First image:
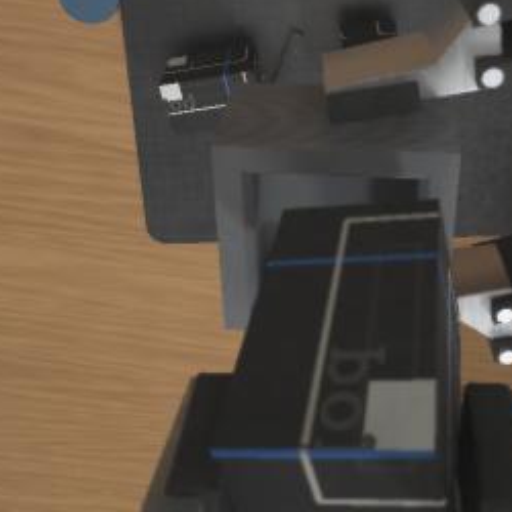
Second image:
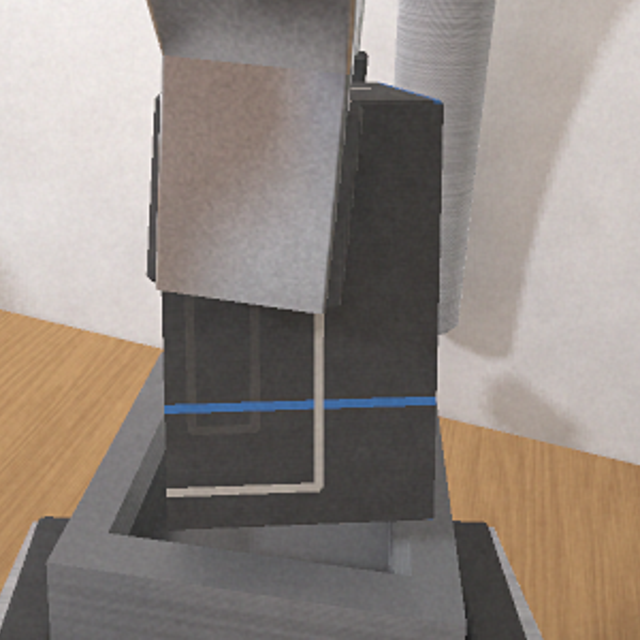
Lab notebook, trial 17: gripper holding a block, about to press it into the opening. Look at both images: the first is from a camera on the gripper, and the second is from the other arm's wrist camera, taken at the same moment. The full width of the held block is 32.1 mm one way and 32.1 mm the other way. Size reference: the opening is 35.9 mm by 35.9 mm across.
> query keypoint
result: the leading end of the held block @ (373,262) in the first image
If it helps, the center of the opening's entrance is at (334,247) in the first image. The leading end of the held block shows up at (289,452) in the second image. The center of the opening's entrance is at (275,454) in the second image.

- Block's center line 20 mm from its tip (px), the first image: (363,342)
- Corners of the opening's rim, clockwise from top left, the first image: (250,178), (420,184), (411,311), (256,305)
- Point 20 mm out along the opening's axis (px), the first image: (329,319)
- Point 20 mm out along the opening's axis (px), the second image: (278,337)
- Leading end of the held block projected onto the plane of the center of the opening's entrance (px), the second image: (287,495)
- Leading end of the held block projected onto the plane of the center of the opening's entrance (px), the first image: (373,238)
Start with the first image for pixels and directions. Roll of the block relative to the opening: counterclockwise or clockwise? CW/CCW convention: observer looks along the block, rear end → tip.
Counterclockwise
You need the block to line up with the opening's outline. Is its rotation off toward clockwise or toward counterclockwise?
It's off toward counterclockwise.
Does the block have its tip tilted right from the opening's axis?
Yes
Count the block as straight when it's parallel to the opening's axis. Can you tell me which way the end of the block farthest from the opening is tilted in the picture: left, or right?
Left
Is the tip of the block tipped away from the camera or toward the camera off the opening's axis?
Toward
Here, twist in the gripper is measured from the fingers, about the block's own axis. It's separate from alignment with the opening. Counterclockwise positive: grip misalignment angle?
+12°
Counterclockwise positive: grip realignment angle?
-12°
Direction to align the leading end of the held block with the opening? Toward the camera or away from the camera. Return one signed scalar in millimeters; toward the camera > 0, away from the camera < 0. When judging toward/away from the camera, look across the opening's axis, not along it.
-3.0
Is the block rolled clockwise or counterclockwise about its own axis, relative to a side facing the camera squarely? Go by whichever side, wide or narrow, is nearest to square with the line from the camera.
Counterclockwise
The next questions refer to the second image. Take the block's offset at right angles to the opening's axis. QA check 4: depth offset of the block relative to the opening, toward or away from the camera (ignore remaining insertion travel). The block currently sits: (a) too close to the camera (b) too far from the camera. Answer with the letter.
a
